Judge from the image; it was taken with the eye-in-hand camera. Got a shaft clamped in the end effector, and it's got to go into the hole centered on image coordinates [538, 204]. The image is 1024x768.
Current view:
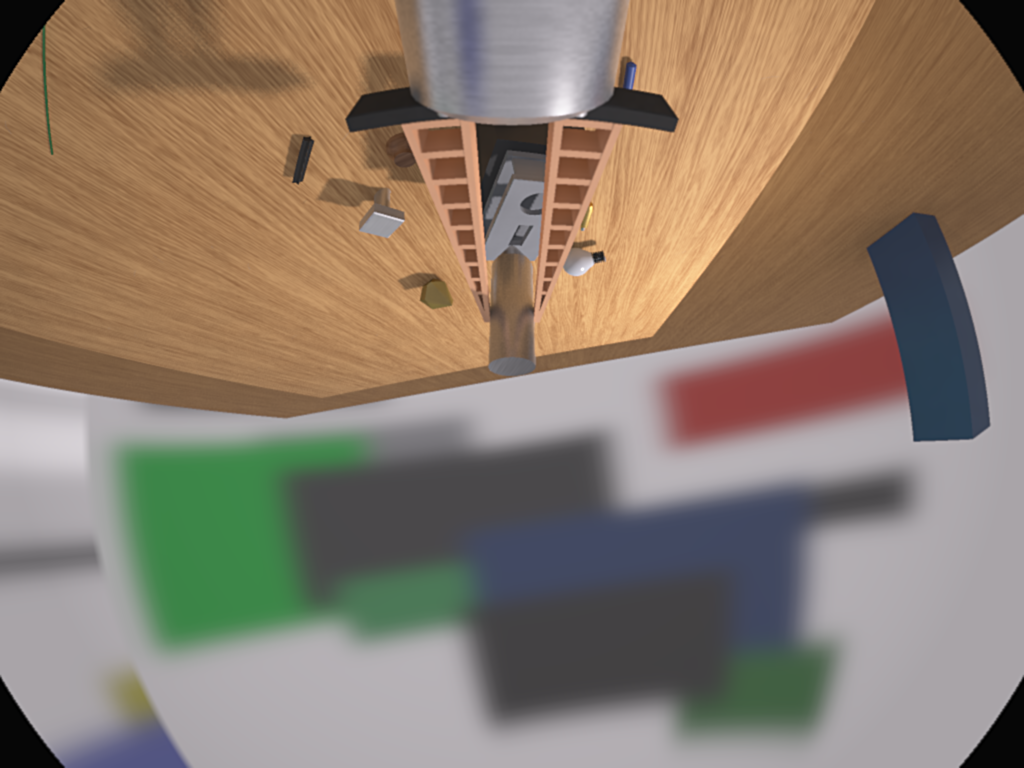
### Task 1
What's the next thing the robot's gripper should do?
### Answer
Swing the shaft's tail end 6.7° right and 12.9° to the far side, pivoting on its leading end. Move the shaft 22.2 mm right and 3.9 mm to the far side. Then push it straight in.
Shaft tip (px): (511, 248)
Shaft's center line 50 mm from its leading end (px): (511, 317)
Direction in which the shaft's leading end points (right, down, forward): [0.00, -0.93, 0.36]
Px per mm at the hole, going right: 1.5
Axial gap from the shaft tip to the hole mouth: 32.6 mm
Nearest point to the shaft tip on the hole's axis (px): (547, 245)
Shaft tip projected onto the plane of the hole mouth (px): (504, 207)
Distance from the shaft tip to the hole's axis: 22.5 mm
